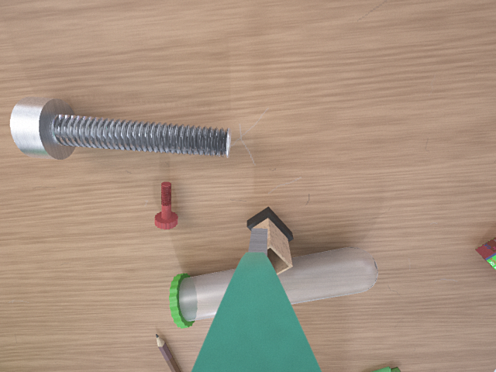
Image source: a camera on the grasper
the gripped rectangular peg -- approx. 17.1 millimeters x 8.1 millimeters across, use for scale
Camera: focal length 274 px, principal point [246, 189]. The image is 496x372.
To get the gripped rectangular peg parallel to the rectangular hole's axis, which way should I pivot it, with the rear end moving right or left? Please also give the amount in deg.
right, 4 degrees
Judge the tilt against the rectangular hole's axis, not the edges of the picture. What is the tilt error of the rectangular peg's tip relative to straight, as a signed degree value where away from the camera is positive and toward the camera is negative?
+7°
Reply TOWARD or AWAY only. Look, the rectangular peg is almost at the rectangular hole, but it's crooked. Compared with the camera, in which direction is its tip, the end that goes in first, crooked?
AWAY
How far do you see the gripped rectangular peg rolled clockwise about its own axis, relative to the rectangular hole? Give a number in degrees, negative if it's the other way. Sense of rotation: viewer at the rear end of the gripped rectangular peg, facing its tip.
38
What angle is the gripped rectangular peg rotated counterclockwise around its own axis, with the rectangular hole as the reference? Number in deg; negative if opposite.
-38
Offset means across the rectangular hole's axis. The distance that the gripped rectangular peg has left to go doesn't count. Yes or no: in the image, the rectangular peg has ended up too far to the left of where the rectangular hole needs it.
Yes
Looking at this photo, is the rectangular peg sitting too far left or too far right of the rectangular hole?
It's sitting too far left.
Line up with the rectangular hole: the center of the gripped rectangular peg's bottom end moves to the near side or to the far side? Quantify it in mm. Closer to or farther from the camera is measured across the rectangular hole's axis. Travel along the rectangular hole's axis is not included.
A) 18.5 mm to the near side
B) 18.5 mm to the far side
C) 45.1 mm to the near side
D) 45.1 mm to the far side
B
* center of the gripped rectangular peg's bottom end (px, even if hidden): [259, 241]
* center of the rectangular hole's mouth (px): [273, 261]
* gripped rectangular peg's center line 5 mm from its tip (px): [259, 247]
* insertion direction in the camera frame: [0.01, -0.48, 0.88]
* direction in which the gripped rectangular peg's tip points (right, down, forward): [0.09, -0.38, 0.92]
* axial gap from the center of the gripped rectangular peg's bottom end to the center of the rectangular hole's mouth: 4.7 mm
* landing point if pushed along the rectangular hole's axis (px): [259, 236]
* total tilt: 8 degrees
